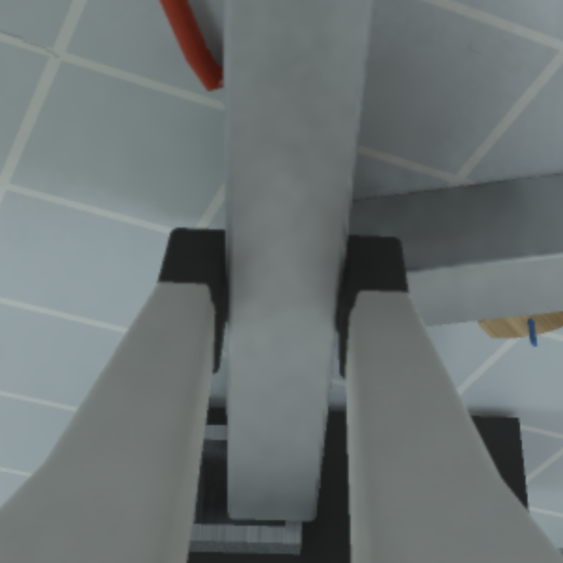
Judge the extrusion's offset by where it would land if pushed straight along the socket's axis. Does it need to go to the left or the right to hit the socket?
left
